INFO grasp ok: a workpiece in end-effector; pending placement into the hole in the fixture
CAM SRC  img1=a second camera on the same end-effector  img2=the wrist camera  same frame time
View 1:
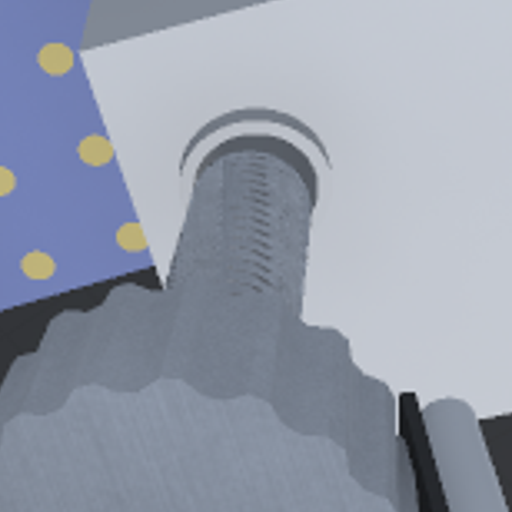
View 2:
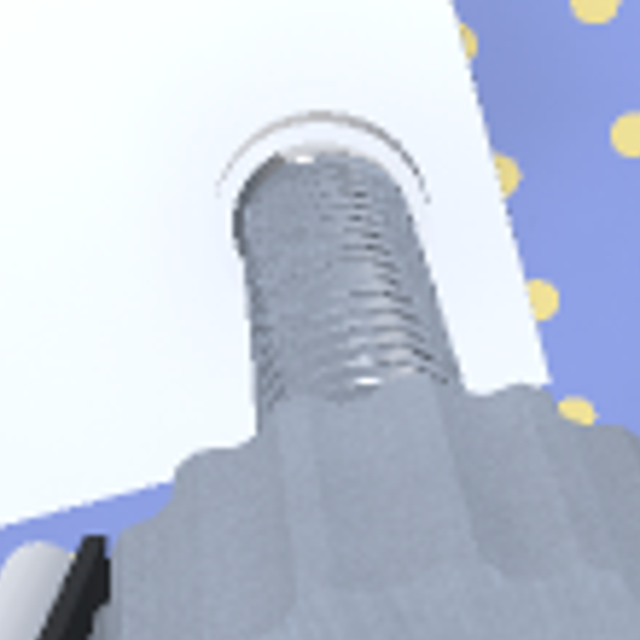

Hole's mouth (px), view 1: (255, 189)
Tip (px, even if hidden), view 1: (251, 204)
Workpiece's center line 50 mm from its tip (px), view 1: (218, 368)
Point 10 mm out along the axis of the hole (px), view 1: (257, 221)
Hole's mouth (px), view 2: (320, 226)
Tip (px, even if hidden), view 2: (325, 228)
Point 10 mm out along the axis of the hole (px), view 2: (318, 257)
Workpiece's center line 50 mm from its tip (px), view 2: (375, 481)
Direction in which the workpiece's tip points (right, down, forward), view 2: [-0.17, -0.61, 0.77]
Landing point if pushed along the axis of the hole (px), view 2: (326, 218)
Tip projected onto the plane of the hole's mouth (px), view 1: (251, 194)
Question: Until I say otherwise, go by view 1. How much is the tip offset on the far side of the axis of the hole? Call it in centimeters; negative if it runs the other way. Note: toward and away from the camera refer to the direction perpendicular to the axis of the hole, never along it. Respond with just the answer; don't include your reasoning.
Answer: 0.08
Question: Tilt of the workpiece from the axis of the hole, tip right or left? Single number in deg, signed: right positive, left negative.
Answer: 6
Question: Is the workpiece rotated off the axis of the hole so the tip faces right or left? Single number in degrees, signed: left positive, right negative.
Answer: -6
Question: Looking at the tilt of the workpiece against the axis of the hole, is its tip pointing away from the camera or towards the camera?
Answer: Away
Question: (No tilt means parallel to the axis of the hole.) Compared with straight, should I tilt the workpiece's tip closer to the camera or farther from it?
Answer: Closer to the camera.
